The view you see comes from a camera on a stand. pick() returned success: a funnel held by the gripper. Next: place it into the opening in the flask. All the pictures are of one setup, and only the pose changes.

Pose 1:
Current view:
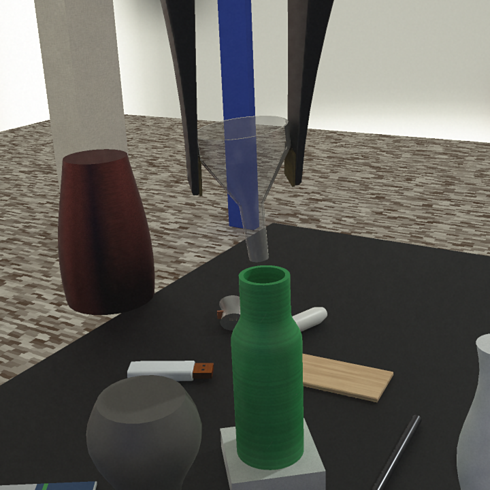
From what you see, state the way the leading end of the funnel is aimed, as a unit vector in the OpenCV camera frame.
[0.14, 0.92, 0.37]

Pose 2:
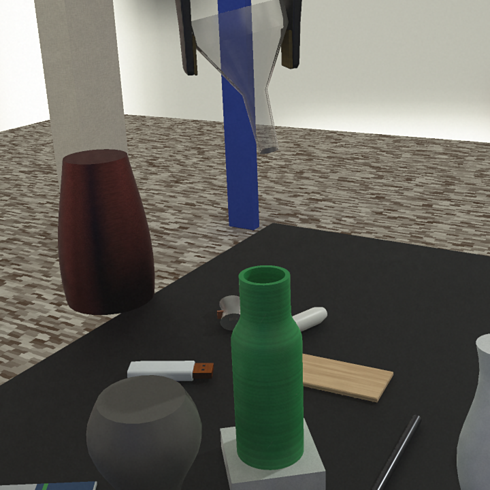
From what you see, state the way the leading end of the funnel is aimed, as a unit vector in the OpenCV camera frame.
[0.24, 0.92, 0.30]

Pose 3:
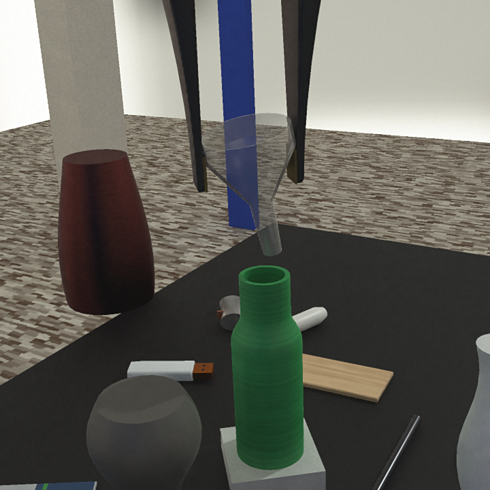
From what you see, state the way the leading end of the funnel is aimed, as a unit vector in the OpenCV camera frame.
[0.21, 0.86, 0.47]

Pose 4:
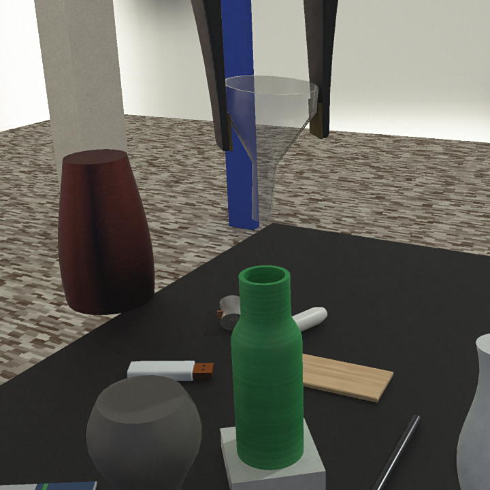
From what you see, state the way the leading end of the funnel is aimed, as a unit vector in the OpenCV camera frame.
[-0.05, 0.92, 0.39]

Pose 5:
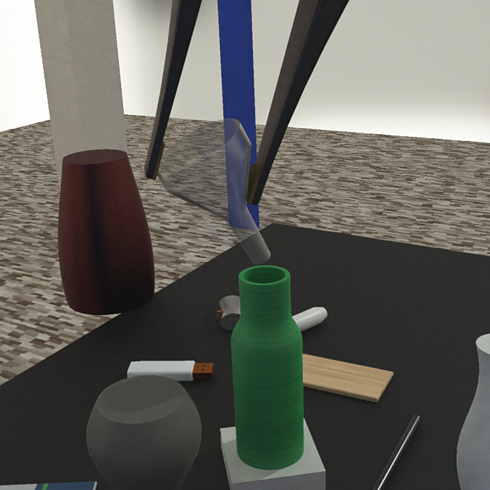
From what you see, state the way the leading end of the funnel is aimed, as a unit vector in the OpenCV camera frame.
[0.46, 0.77, 0.44]

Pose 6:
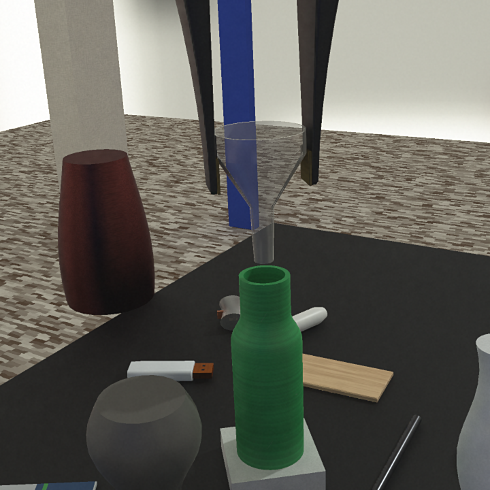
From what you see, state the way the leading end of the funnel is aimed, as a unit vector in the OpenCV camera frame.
[0.04, 0.94, 0.35]

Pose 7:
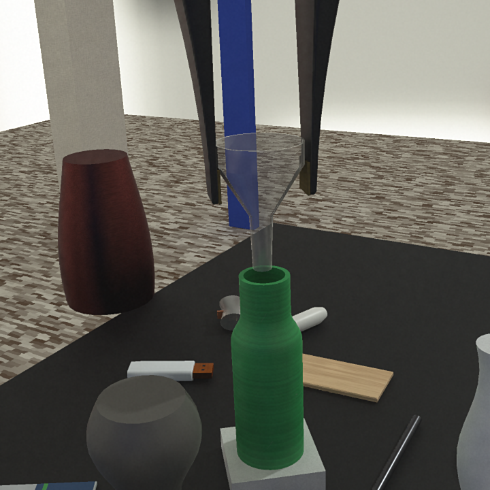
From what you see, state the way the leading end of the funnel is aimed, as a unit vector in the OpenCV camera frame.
[0.03, 0.94, 0.33]

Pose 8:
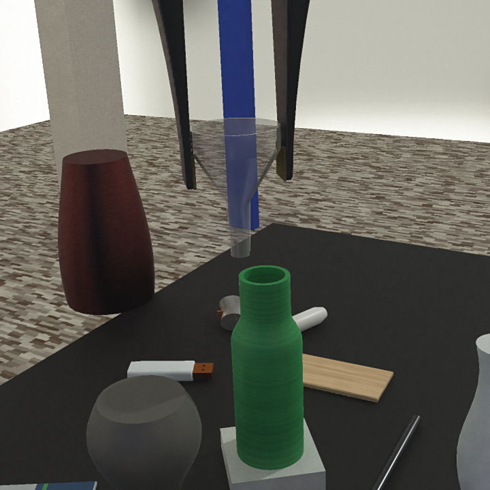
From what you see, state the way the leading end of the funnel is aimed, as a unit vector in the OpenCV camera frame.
[0.04, 0.94, 0.35]
